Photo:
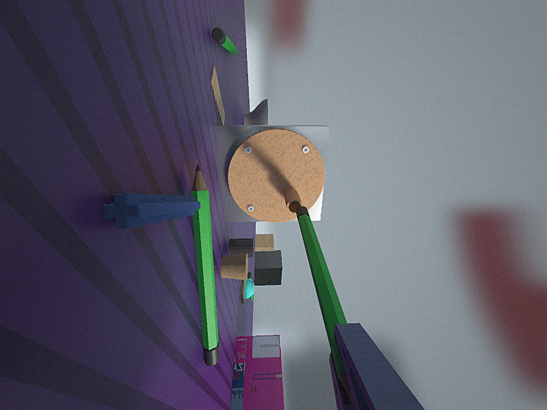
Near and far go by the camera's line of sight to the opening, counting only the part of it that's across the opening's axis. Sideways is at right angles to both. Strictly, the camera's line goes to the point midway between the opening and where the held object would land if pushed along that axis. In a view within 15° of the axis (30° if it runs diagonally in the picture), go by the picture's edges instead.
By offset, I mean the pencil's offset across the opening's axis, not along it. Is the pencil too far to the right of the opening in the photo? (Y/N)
Y
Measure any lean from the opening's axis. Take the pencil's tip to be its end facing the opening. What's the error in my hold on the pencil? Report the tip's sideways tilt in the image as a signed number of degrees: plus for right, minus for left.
2°
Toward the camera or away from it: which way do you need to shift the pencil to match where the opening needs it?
Toward
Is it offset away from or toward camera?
Away
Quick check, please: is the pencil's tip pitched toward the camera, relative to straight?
Yes
